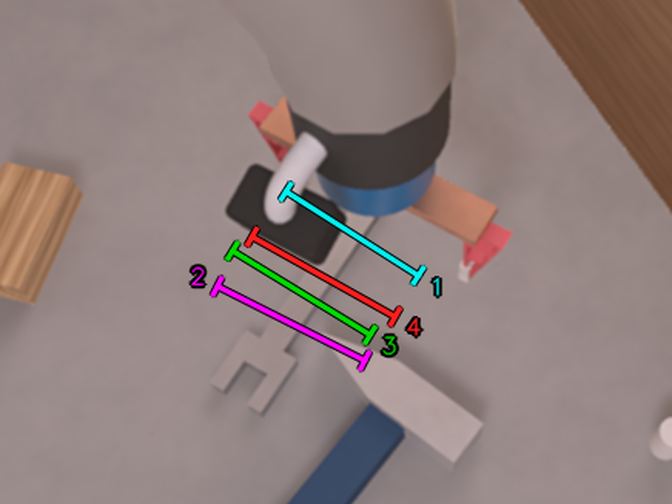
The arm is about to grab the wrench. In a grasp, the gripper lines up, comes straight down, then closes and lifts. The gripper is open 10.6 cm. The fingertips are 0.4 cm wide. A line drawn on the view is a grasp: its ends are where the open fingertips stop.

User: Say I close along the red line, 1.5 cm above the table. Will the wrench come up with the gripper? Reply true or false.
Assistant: false
